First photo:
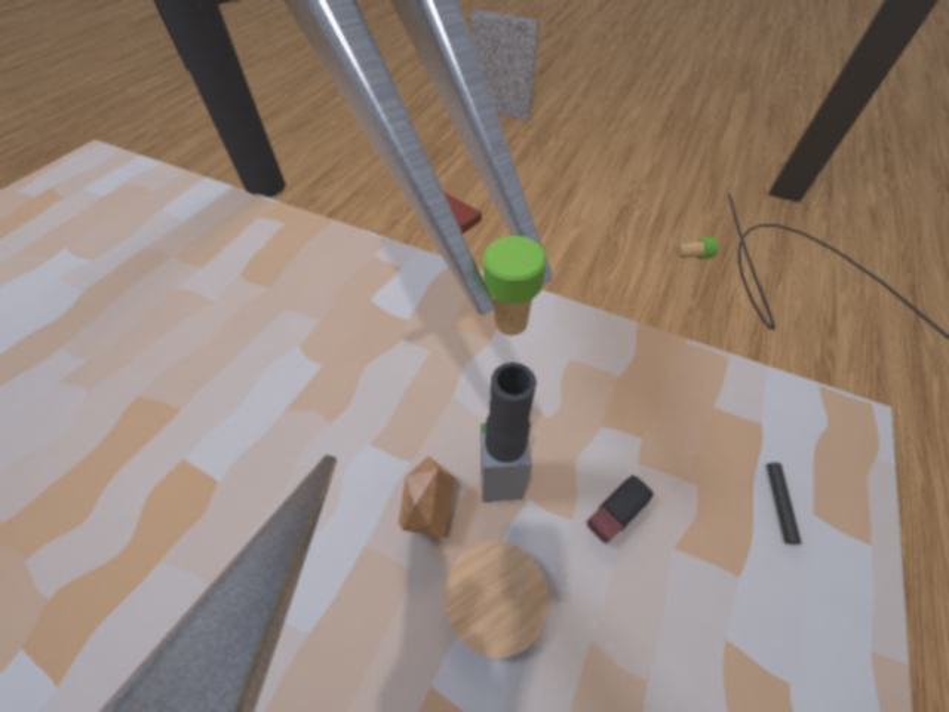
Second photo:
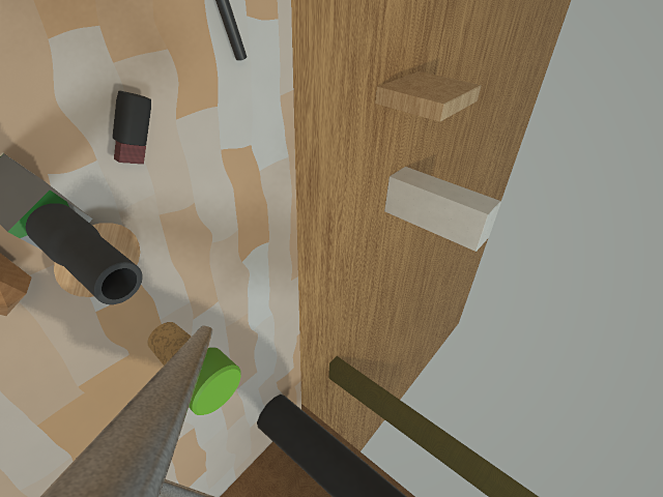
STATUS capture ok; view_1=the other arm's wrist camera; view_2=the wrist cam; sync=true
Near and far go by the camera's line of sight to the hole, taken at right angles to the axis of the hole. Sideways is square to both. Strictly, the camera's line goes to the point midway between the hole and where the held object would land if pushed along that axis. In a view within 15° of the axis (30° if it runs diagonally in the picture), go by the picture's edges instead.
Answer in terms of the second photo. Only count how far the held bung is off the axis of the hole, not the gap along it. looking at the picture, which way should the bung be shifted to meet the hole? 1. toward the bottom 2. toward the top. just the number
2
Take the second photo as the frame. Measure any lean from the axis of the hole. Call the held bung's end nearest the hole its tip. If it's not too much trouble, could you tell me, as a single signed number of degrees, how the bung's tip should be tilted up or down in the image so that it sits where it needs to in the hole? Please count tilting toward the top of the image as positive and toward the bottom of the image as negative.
-2°
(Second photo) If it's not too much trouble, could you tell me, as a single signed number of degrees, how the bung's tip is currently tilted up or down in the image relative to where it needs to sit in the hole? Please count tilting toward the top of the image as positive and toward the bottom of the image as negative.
+2°
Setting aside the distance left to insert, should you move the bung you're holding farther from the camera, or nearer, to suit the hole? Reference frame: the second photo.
Farther
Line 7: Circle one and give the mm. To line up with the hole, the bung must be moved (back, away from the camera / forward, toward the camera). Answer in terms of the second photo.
Back, away from the camera, 0.9 mm
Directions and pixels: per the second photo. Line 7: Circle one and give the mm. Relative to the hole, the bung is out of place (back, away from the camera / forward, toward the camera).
Forward, toward the camera, 0.9 mm
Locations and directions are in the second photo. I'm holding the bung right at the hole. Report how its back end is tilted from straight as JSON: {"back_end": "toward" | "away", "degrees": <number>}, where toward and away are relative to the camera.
{"back_end": "away", "degrees": 2}
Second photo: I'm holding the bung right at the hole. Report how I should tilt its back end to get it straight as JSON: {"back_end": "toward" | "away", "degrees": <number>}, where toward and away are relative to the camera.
{"back_end": "toward", "degrees": 2}
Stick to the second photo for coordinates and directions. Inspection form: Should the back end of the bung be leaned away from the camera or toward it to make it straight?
The back end should be leaned 2° toward the camera.
